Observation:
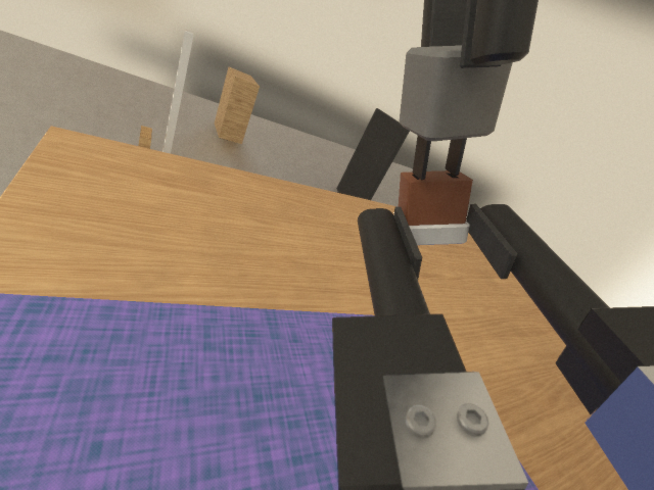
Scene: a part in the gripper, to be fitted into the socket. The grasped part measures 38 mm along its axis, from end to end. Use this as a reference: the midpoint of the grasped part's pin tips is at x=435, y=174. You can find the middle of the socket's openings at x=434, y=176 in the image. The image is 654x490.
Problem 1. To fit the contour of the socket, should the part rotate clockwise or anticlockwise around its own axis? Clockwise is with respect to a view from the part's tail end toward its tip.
clockwise

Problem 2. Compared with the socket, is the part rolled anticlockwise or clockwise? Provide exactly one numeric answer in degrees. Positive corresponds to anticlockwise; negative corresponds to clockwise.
13

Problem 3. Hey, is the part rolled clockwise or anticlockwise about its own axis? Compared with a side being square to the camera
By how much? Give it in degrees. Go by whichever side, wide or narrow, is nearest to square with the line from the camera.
anticlockwise, 34 deg

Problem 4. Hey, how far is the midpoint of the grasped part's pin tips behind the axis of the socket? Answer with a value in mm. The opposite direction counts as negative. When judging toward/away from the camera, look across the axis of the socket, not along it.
-5.3

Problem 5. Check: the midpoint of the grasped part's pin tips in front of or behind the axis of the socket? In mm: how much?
in front, 5.3 mm

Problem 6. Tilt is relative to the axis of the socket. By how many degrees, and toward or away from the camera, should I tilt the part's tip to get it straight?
8 degrees, toward the camera.

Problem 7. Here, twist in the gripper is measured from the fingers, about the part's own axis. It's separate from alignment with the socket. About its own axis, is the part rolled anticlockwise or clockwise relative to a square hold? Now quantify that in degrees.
anticlockwise, 13 deg

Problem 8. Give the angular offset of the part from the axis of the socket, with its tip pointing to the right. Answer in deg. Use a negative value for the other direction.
-3

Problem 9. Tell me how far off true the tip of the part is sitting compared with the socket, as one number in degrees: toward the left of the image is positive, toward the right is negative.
3°
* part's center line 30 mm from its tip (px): x=452, y=79
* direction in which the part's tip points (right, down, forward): [0.02, 0.83, 0.55]
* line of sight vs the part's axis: 68 deg
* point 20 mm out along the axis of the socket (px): x=441, y=117
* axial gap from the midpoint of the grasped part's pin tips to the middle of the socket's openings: 1.8 mm
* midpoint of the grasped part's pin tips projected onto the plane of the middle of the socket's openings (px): x=434, y=179
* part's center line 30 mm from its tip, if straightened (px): x=446, y=78
